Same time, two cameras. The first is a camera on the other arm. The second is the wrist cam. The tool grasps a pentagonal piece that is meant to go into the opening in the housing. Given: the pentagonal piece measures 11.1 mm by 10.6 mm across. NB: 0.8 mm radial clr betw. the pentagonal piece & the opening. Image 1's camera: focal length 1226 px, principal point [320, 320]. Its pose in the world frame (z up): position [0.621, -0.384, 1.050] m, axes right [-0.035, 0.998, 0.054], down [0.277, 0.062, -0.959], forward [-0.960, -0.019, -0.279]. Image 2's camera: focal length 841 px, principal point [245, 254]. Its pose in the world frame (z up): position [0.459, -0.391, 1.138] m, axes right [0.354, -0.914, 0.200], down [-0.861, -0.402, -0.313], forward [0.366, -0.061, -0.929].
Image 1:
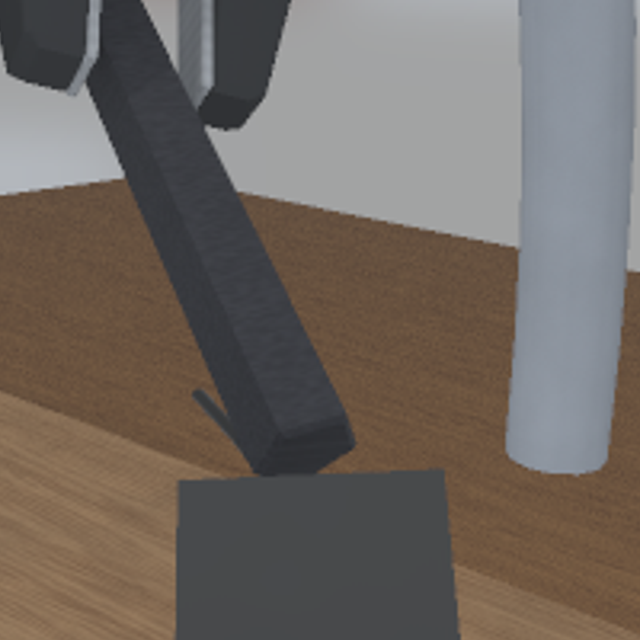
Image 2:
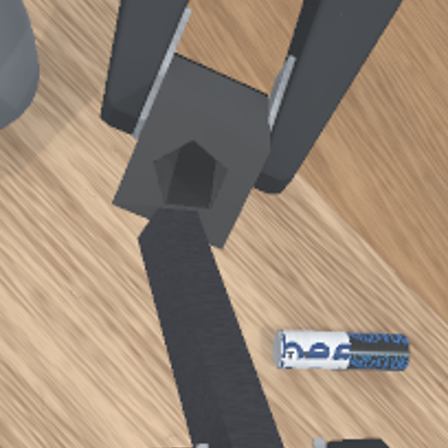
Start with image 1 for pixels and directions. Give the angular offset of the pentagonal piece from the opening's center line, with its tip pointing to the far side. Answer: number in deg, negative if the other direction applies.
-7
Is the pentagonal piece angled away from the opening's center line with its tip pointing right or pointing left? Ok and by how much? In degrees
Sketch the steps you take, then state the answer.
Tip at [310, 453]
50 mm back along its center line: [152, 115]
If it were straight, that would be at [294, 57]
The difference has a component of 145.5 px left
At about 8.47 px/mm, that's 145.5 / 8.47 = 17.2 mm
Its back end leans asin(17.2 / 50) = 20° that way, so its tip points right
Answer: 20° right
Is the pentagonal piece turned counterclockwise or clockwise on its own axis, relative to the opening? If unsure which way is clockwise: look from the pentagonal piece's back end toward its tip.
counterclockwise
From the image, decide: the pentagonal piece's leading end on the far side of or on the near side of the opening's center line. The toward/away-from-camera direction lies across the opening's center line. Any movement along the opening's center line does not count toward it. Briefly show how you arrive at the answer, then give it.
Image 1: tip at [310, 453], opening at [312, 518]
Image 2: tip at [170, 229], opening at [189, 177]
Let g be the gap along the axis, d the offset away from image 1's camera, and s the offset to the right in image 1
s ≈ 0.0 mm
In image 1 it looks 6.2 mm out along the axis: 0.94 g - 0.33 d = 6.2
In image 2 it looks 9.4 mm out along the axis: 0.35 g + 0.92 d - 0.19 s = 9.4
Solving: g = 9.0 mm, d = 6.8 mm
Answer: far side
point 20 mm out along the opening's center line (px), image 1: [304, 321]
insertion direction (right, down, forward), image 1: [0.04, 0.88, -0.48]
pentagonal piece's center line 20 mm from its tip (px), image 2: [195, 308]
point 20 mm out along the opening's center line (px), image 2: [180, 222]
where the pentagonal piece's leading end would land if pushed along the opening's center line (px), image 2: [175, 209]
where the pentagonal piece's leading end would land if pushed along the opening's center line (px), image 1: [313, 542]
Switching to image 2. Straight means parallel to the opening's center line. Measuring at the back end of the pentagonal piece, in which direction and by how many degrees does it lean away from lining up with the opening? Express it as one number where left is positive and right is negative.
-19°
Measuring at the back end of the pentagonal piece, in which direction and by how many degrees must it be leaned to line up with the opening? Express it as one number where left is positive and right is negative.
+19°
